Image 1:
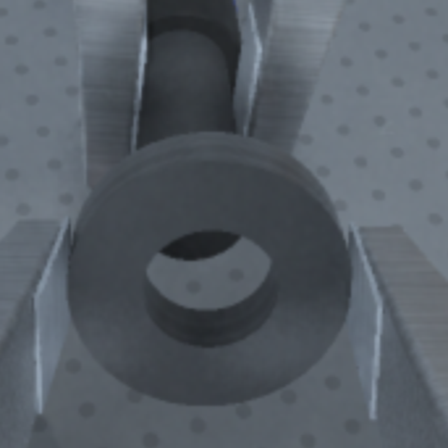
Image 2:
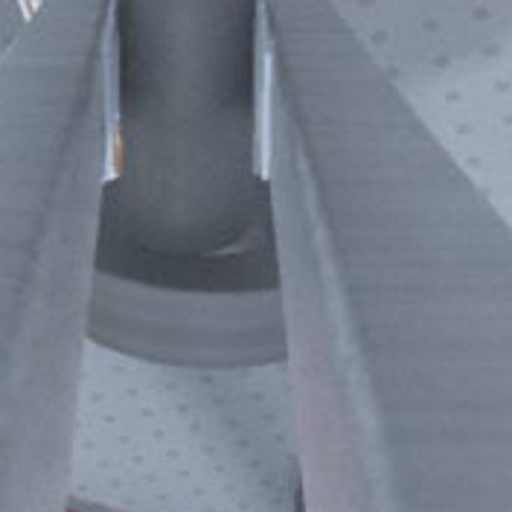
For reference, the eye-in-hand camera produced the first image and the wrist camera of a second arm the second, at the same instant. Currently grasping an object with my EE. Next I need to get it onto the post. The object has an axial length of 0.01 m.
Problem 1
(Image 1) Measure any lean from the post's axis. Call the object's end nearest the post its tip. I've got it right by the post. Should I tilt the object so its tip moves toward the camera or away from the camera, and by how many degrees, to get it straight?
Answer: Tip toward the camera, 8°
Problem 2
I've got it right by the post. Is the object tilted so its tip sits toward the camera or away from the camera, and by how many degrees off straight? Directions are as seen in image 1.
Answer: Tip away from the camera, 8°
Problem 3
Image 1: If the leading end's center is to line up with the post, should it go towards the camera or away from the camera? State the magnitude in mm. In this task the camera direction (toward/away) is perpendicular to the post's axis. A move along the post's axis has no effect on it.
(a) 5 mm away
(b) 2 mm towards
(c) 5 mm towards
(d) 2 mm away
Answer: c
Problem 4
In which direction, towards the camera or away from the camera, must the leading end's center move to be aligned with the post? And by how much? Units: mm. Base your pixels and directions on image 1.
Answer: 5 mm towards
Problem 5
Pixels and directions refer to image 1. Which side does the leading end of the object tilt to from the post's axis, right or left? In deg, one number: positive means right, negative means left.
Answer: 1
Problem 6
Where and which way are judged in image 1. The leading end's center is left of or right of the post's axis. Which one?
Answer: right
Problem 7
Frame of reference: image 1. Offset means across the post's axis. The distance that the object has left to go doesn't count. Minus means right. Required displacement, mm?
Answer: 2 mm
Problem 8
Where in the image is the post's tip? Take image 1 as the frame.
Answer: [192, 215]
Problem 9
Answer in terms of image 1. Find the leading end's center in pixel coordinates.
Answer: [207, 255]
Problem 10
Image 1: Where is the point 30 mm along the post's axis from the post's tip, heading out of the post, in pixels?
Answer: [204, 357]
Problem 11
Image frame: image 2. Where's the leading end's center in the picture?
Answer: [206, 223]
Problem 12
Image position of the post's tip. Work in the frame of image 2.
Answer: [186, 218]
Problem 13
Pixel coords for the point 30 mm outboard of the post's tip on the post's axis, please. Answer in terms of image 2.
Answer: [187, 414]
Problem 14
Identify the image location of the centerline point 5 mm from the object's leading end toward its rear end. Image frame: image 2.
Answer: [205, 258]
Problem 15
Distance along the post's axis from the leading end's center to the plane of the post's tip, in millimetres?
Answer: 3 mm
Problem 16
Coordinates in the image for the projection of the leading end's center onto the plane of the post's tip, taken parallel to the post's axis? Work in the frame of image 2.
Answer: [206, 200]
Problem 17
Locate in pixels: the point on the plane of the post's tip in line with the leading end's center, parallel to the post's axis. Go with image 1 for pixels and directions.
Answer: [206, 240]
